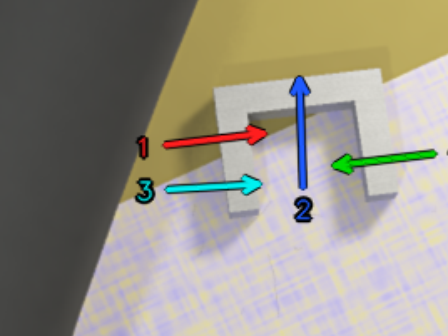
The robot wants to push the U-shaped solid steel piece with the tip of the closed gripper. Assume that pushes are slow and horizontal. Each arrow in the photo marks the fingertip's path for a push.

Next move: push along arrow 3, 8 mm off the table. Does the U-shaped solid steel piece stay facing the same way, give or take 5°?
No.
